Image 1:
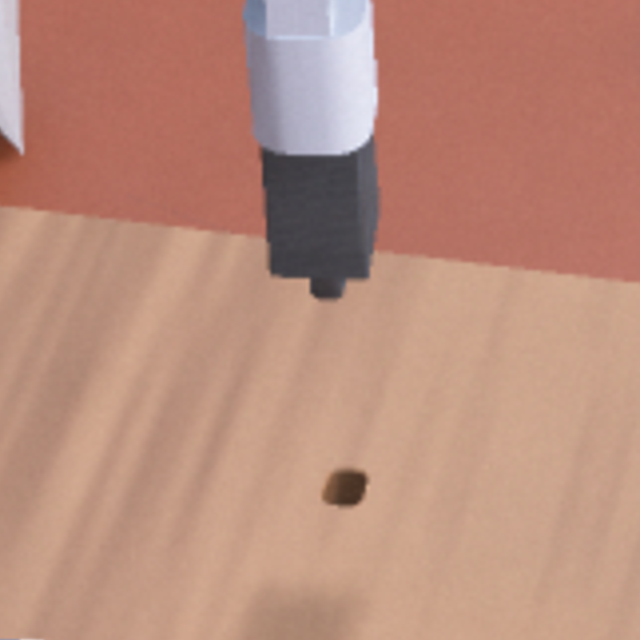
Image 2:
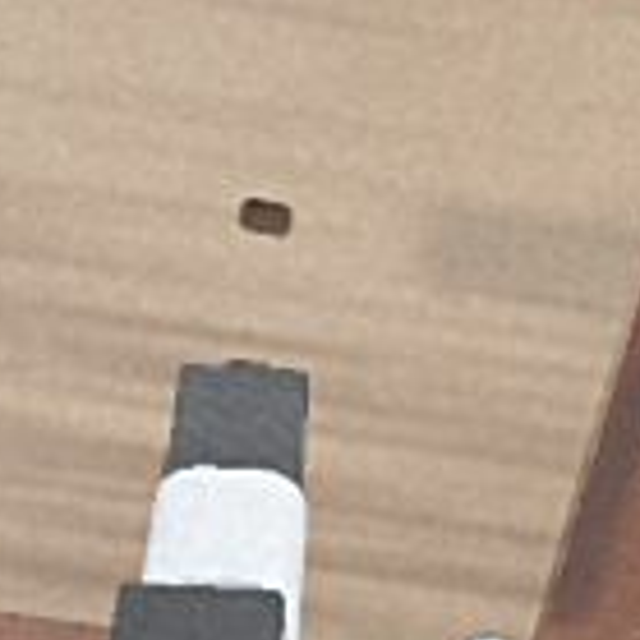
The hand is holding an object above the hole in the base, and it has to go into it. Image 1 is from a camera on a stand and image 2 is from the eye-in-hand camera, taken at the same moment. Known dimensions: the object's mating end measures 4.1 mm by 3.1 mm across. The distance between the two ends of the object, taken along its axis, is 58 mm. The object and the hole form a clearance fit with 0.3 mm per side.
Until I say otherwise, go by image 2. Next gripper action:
Roll the object 7° clockwise, as seen from its rear end. Then guide it straight in.
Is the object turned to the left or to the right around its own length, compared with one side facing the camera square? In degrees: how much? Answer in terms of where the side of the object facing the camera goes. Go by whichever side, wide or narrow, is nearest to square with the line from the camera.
Unclear from this view: somewhere between 29° left and 1° left. A closer look or another angle would help.
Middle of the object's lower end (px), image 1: (328, 285)
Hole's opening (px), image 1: (344, 486)
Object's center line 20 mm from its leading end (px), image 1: (315, 109)
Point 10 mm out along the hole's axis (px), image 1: (338, 404)
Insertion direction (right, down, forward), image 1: [0.09, 0.85, 0.51]
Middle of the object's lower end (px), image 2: (248, 374)
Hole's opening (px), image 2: (266, 219)
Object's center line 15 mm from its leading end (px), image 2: (234, 487)
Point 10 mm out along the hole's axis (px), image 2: (259, 280)
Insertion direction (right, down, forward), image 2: [0.00, -0.62, 0.78]
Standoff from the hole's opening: 24.2 mm
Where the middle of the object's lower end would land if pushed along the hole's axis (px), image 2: (266, 219)
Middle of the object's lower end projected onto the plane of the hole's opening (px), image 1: (344, 486)
